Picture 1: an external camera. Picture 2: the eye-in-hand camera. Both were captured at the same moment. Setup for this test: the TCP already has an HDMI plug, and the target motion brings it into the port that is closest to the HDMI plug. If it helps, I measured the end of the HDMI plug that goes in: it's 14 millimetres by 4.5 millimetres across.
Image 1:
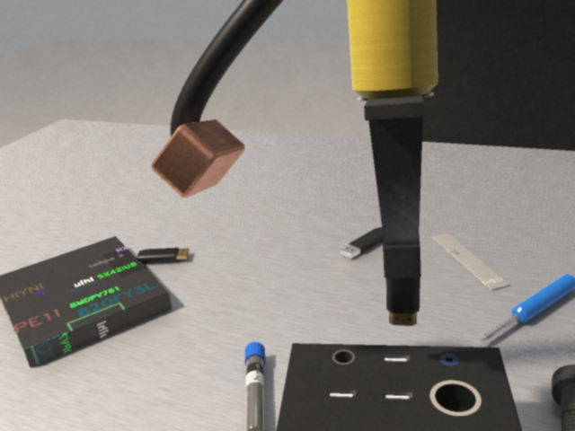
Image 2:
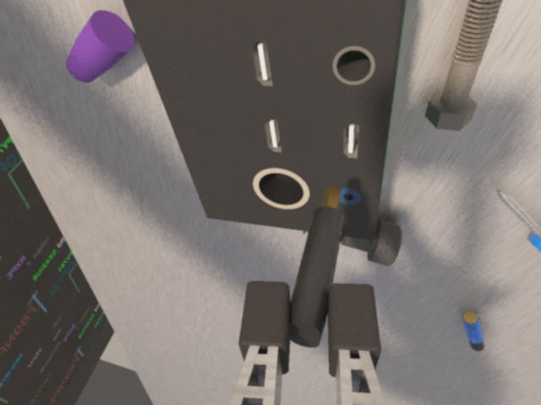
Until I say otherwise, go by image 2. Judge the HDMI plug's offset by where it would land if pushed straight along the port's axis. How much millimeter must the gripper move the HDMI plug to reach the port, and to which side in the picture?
1.8 mm to the right
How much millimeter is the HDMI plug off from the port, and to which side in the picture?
1.8 mm to the left
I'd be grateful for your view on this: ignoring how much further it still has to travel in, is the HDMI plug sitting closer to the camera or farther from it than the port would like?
farther
